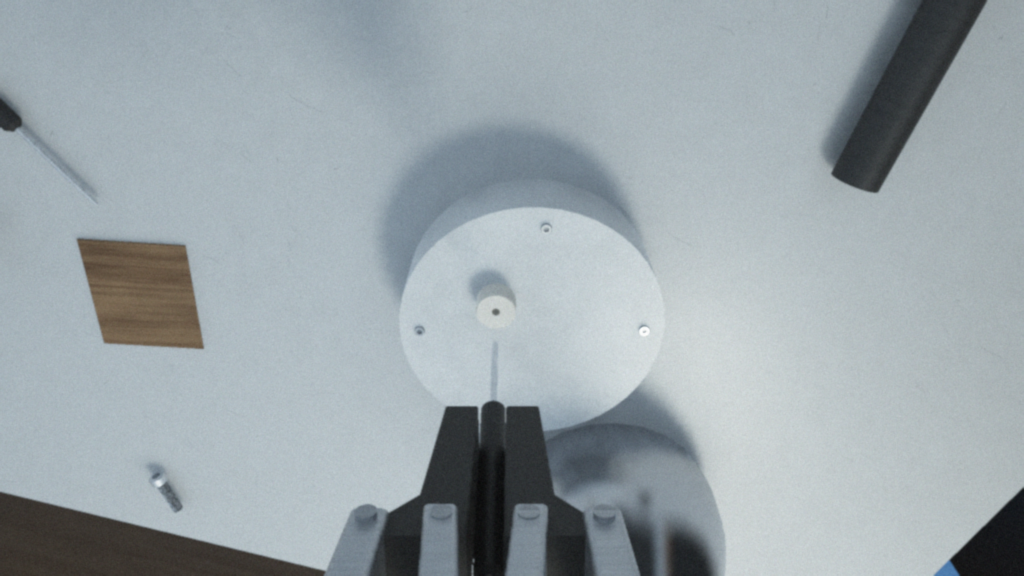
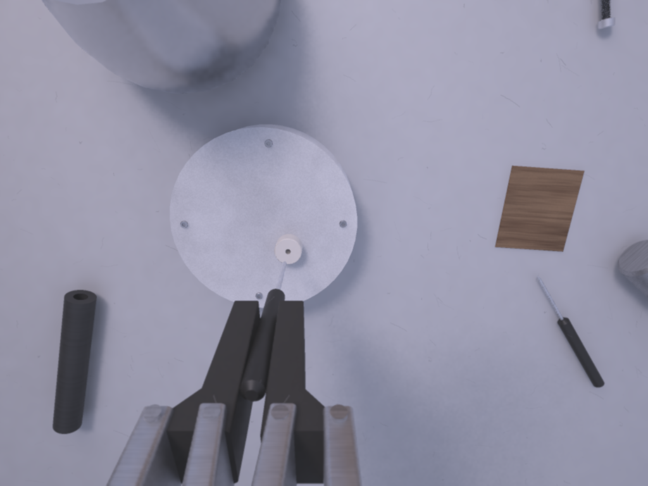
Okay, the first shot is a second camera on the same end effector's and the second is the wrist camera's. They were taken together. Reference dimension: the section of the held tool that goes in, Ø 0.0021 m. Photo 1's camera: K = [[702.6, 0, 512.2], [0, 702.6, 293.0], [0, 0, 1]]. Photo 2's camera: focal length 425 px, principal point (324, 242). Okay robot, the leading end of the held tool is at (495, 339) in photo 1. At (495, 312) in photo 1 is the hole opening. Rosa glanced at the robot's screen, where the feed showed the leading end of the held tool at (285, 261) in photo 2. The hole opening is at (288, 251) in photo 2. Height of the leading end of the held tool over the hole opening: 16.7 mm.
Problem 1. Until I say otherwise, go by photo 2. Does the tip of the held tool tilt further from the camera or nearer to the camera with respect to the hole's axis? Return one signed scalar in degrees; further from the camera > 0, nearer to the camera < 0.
-1

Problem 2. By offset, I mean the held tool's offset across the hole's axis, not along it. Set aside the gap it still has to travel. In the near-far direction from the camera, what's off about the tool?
It's too near the camera.

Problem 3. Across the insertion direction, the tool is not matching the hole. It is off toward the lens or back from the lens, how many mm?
Toward the lens, 1.0 mm.

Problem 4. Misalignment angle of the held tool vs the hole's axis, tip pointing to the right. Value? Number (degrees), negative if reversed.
0

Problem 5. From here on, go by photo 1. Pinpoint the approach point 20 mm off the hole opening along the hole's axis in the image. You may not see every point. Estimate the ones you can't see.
(494, 342)

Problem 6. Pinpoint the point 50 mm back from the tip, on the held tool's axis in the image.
(492, 435)

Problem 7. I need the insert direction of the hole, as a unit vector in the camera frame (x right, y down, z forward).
[0.00, -0.50, 0.87]

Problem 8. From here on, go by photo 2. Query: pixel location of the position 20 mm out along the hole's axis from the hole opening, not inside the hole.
(284, 265)

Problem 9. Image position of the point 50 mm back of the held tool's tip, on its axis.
(272, 309)

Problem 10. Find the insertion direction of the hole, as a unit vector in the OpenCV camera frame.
[0.00, -0.32, 0.95]

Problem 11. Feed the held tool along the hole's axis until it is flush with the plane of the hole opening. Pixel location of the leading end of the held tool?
(287, 250)

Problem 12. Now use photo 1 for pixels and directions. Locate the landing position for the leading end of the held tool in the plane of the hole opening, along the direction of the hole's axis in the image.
(496, 314)

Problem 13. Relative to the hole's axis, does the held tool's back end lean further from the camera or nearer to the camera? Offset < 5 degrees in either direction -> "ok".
ok
